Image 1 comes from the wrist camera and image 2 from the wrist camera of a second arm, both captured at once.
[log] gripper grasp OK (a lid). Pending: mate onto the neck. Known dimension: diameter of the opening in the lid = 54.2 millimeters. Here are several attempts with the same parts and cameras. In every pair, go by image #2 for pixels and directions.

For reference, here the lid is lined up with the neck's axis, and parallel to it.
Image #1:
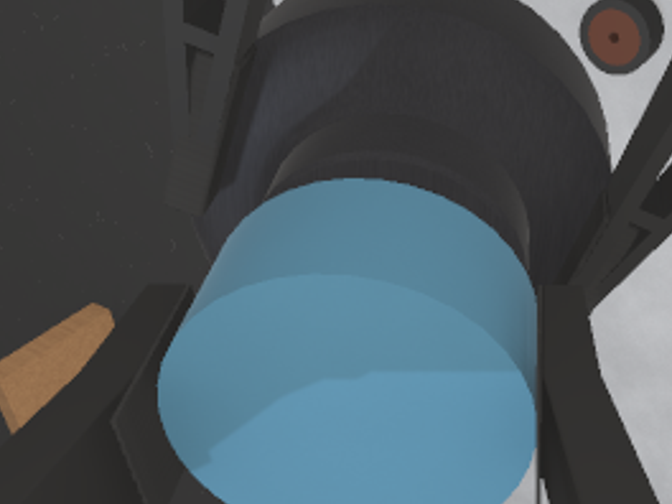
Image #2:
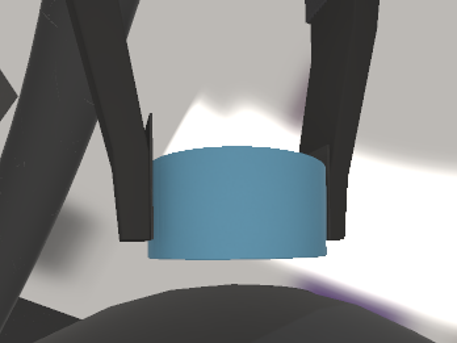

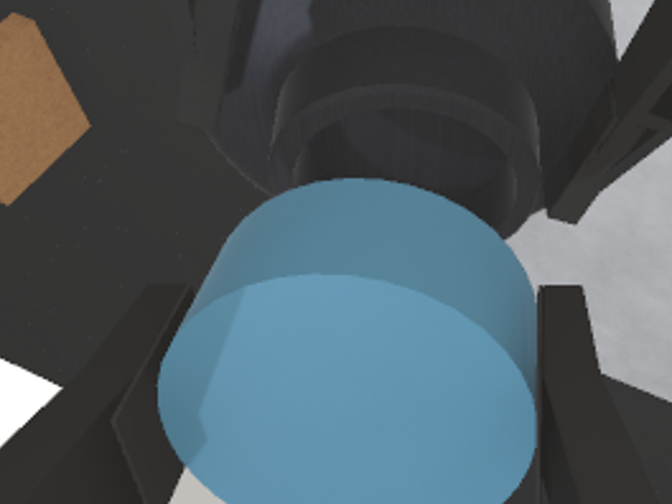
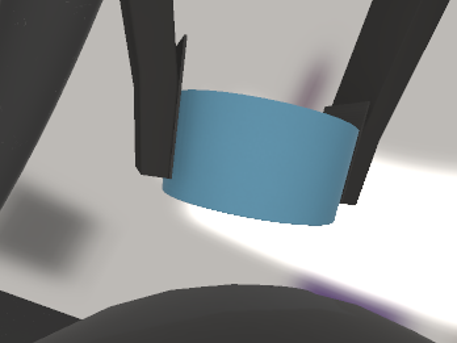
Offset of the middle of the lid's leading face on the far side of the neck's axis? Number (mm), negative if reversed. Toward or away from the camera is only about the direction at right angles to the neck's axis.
1.4
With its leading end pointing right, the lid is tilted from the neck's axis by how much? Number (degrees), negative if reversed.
-11
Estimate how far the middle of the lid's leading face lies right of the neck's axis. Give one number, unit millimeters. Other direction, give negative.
4.0
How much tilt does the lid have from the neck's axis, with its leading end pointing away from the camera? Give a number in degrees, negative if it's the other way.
17
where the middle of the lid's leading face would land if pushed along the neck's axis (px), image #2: (250, 293)

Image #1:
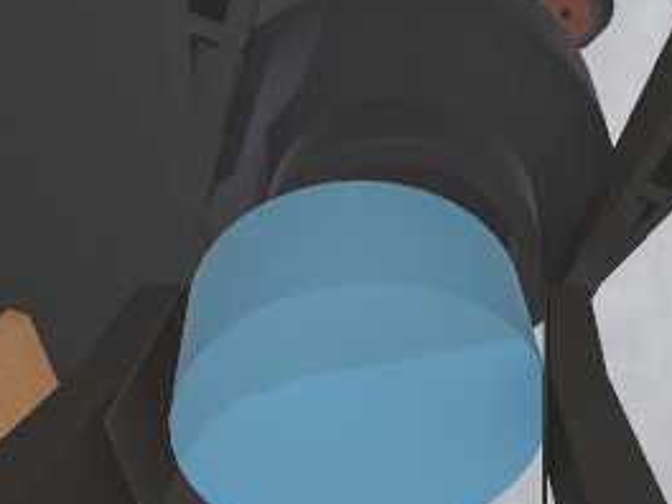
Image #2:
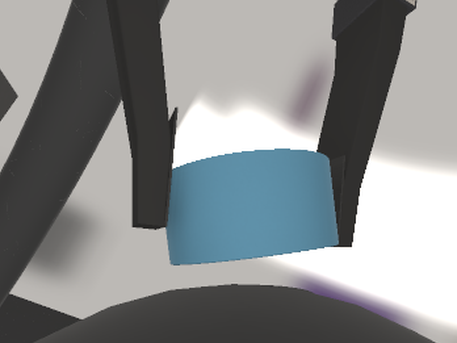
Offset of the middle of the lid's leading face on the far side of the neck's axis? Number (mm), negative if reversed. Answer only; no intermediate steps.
4.6
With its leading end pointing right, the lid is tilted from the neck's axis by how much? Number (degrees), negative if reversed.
6
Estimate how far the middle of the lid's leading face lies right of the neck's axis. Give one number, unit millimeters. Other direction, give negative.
5.5
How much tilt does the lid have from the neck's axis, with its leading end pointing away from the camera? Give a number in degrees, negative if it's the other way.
1
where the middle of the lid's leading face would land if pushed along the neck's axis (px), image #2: (254, 291)

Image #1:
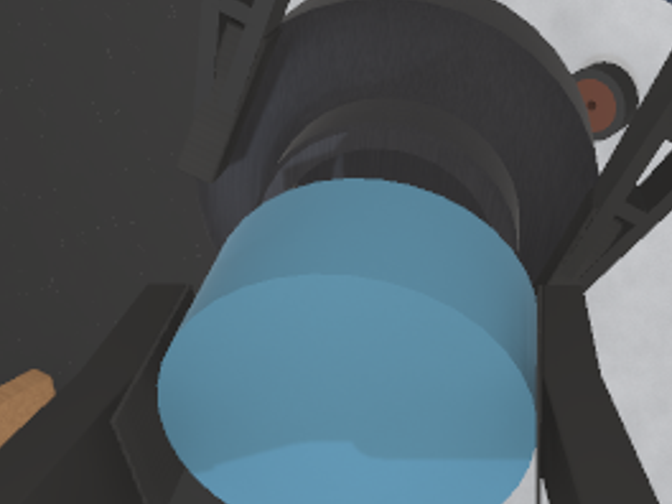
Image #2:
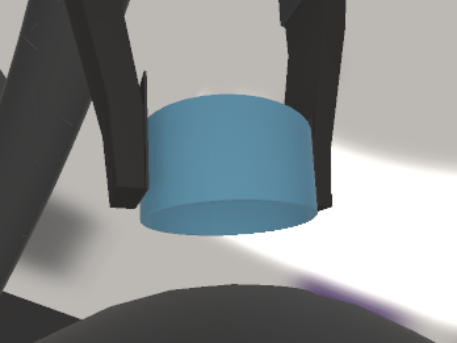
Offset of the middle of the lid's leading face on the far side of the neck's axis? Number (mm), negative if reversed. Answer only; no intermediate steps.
0.7
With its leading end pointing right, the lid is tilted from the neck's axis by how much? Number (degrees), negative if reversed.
2
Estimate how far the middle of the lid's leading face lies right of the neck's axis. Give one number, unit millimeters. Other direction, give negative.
-2.4
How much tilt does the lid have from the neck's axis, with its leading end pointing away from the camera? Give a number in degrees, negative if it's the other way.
-6
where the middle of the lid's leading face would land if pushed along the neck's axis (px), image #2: (231, 293)
